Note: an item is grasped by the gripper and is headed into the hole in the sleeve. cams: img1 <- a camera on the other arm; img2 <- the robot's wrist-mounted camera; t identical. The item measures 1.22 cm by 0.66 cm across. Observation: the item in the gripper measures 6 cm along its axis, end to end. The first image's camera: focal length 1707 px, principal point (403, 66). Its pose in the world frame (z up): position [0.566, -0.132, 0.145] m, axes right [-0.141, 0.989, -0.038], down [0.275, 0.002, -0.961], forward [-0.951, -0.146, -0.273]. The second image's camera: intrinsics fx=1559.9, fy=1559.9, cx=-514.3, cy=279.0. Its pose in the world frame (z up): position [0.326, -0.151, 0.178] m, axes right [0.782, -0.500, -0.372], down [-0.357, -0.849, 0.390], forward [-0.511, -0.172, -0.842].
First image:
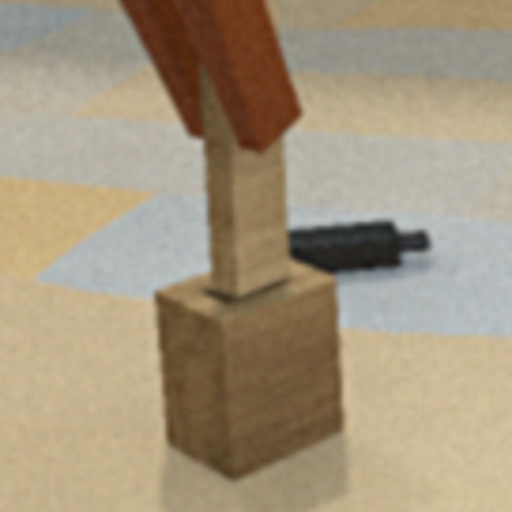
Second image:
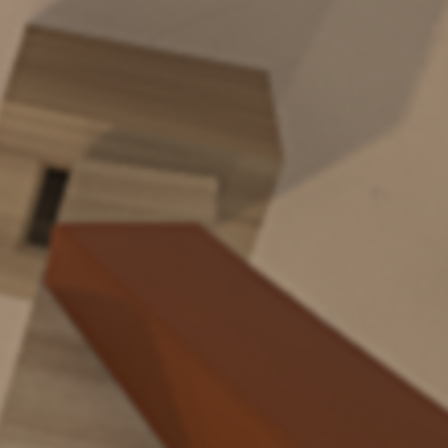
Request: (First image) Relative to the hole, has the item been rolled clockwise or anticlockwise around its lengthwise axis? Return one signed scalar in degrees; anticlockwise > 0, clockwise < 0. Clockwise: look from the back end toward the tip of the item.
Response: +6
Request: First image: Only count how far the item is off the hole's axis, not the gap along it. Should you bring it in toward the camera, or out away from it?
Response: Out away from it
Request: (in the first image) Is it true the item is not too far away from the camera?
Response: Yes
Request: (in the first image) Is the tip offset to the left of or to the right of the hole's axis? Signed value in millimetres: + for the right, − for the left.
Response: +0.9
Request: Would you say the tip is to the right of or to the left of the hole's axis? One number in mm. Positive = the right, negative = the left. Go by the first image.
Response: +0.9
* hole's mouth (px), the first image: (245, 284)
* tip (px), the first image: (250, 282)
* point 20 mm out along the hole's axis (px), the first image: (238, 175)
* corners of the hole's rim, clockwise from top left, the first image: (199, 290), (262, 266), (292, 279), (228, 303)
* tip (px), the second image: (138, 201)
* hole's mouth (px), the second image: (110, 225)
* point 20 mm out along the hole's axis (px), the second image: (101, 311)
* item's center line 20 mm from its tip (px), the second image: (123, 288)
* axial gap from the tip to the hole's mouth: 2.0 mm
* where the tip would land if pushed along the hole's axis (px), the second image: (139, 194)
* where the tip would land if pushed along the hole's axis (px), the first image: (251, 292)
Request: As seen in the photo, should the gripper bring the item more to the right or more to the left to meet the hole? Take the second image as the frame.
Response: It should bring it more to the left.
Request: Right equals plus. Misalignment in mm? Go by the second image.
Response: 2.3 mm
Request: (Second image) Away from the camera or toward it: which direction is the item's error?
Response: Toward the camera.
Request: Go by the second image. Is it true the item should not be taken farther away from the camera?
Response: No
